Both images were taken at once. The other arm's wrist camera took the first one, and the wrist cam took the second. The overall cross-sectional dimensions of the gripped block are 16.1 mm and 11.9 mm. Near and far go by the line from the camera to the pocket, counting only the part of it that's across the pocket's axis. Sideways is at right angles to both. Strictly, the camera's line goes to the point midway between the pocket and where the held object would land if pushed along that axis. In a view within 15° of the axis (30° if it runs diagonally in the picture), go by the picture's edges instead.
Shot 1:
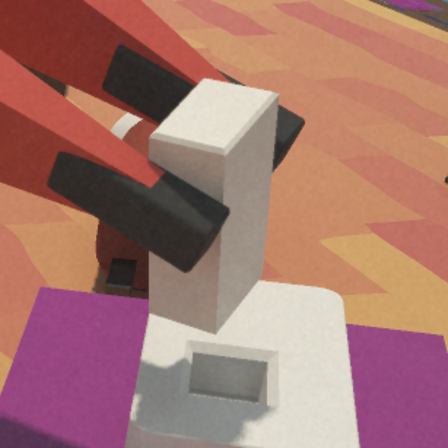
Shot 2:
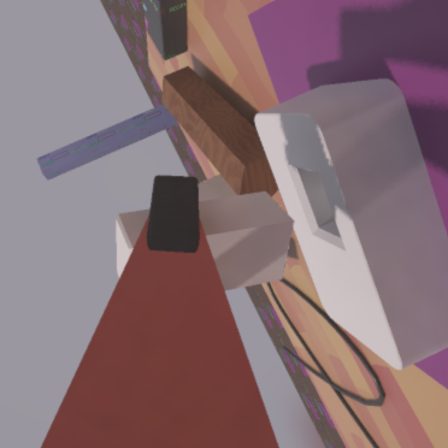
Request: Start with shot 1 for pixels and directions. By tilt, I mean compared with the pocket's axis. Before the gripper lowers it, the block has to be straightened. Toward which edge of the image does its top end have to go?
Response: Right
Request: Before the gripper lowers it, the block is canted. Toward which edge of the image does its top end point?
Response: Left
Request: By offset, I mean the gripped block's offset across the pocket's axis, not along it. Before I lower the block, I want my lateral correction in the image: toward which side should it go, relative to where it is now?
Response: The right.
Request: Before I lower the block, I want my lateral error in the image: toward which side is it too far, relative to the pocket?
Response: The left.
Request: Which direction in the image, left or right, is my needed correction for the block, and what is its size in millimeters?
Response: Right, 6.4 mm
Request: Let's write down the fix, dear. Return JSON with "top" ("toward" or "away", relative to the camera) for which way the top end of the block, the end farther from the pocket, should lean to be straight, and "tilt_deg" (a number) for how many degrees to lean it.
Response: {"top": "away", "tilt_deg": 17}
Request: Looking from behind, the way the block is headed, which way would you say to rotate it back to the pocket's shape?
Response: Counterclockwise.
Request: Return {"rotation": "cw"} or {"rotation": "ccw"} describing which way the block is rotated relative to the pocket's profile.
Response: {"rotation": "cw"}
